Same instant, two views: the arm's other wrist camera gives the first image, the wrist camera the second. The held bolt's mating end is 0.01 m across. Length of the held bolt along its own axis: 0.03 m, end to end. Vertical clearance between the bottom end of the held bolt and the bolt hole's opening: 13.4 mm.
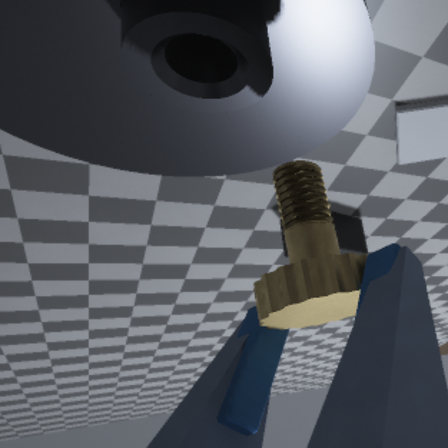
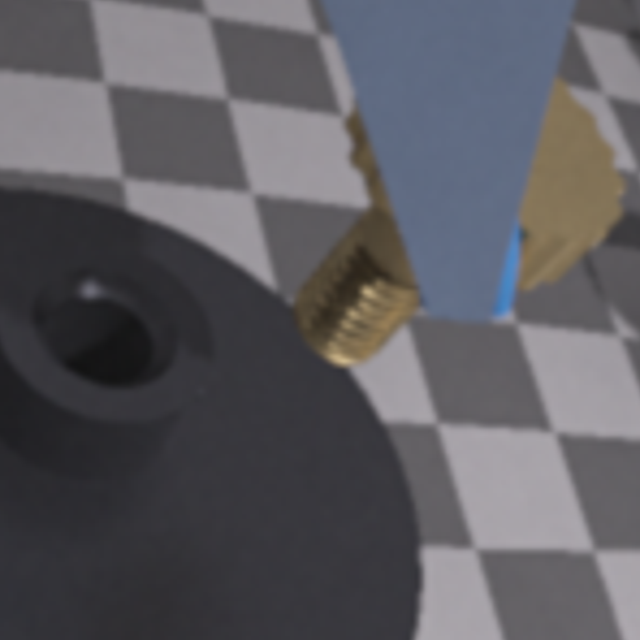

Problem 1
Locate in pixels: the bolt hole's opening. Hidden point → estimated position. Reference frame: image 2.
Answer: (106, 326)
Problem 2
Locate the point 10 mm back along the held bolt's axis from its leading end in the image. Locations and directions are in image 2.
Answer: (387, 264)
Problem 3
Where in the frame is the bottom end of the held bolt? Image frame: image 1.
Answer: (296, 172)
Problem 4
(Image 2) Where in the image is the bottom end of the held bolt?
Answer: (334, 325)
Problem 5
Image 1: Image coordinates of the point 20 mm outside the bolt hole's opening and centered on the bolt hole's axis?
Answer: (211, 163)
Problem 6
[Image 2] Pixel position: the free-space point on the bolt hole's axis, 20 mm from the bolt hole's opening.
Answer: (172, 194)
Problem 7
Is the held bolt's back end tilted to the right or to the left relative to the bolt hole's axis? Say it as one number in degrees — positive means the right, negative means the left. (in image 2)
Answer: 4.7
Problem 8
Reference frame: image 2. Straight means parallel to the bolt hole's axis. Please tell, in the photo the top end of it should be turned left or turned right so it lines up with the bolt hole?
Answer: left
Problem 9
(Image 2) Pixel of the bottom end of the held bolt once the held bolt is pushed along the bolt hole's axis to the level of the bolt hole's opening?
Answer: (281, 404)
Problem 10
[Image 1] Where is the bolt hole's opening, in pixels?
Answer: (203, 68)
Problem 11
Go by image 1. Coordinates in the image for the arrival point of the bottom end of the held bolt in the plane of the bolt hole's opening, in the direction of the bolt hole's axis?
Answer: (288, 119)
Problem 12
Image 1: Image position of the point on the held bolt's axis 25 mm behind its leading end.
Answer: (321, 286)
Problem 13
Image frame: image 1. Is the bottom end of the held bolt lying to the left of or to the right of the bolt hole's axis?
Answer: Right
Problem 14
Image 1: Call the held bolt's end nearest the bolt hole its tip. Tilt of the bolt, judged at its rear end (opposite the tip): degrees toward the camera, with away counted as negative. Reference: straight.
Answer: -3.5°
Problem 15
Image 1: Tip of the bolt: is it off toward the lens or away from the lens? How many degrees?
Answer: Toward the lens, 3.5°
